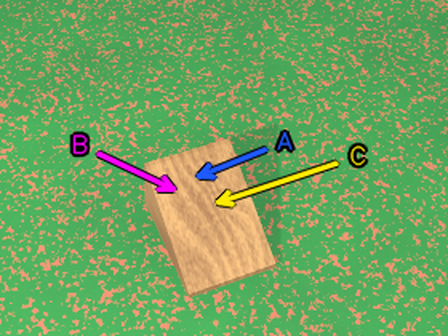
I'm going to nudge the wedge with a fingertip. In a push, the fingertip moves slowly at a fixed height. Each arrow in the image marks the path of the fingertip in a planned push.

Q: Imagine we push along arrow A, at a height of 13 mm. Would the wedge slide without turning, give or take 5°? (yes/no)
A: no

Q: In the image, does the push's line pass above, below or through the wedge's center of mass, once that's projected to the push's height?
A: Above it

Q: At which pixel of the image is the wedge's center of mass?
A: (202, 209)

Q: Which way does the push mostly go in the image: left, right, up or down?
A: left

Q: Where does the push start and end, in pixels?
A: From (265, 149) to (199, 176)
